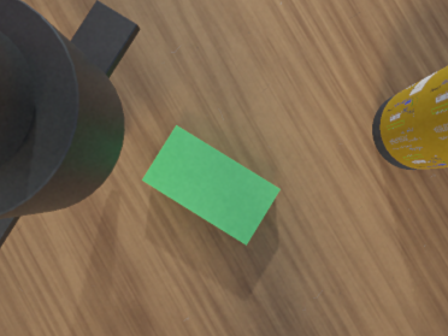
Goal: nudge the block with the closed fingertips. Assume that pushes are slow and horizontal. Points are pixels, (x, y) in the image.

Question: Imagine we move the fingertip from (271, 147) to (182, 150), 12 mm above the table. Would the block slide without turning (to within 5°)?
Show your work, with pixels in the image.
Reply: In the image, it goes mostly left.
The center of mass is at (212, 184).
The push's line passes above the center of mass.
Pushing left, above the center of mass, turns it counterclockwise.
Answer: No.
